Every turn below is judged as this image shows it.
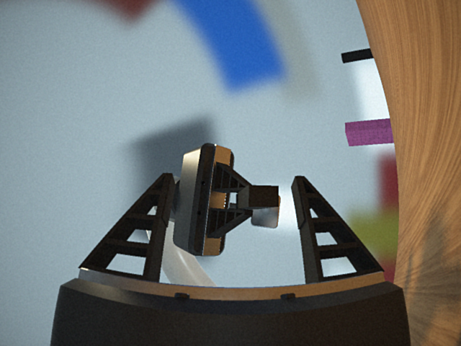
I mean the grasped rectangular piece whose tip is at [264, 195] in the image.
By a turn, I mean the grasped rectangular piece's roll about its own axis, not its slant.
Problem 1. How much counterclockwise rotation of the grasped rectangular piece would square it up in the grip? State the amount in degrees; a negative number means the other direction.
-5.5

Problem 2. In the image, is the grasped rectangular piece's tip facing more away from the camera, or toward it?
toward

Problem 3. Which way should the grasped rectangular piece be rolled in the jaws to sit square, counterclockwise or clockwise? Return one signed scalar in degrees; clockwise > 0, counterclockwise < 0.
5.5
